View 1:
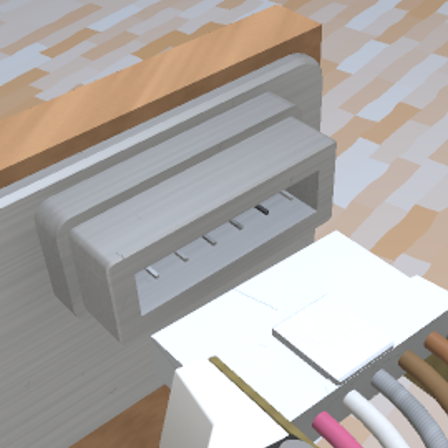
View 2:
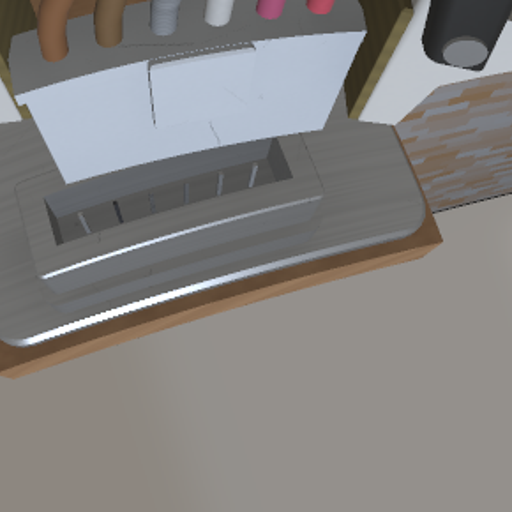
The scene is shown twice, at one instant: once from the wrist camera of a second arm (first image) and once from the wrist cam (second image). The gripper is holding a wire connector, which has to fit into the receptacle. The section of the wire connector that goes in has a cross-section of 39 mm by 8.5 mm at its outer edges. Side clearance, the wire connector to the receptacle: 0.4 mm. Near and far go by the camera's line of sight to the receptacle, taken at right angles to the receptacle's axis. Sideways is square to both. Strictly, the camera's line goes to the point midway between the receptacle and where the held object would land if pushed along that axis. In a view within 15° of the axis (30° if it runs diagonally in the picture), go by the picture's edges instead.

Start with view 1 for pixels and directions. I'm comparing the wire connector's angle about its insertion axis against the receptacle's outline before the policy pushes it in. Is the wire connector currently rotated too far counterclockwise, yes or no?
No.

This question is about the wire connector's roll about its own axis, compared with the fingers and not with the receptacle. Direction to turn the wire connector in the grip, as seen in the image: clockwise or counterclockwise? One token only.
clockwise

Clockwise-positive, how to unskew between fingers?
+14°

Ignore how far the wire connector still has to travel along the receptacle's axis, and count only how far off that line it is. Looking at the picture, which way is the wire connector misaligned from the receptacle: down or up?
Down
